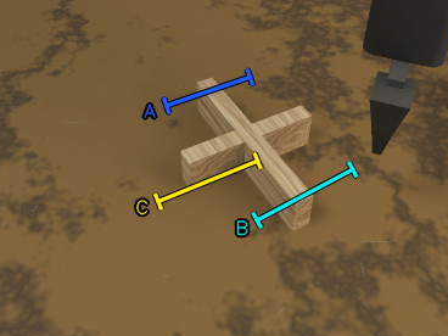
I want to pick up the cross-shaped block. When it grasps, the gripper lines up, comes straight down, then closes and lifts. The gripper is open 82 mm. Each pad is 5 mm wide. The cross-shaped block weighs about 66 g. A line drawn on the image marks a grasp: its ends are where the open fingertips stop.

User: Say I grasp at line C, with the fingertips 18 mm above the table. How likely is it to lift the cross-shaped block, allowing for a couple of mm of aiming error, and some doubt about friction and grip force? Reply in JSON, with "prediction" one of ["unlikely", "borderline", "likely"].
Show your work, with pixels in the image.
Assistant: Open fingertips: (158, 201) and (257, 160)
Way in: a finger hits the cross-shaped block at (256, 146).
Answer: {"prediction": "unlikely"}
